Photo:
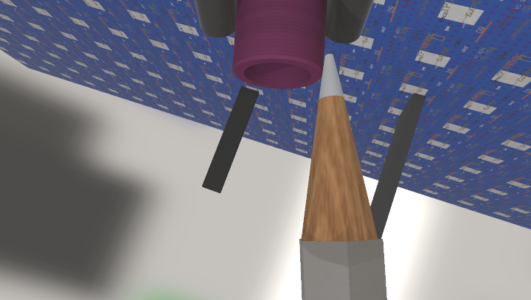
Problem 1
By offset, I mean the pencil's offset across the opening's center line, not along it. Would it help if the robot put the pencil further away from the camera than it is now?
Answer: Yes
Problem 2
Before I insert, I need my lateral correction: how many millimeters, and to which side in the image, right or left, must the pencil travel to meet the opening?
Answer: 7.1 mm, left
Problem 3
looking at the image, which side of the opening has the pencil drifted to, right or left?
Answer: right
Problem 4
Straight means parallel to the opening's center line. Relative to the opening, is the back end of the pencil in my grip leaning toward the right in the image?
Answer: Yes
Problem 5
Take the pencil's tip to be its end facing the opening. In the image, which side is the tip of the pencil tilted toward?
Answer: Left
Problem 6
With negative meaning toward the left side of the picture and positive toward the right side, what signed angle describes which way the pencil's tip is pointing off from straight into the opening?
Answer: -6°
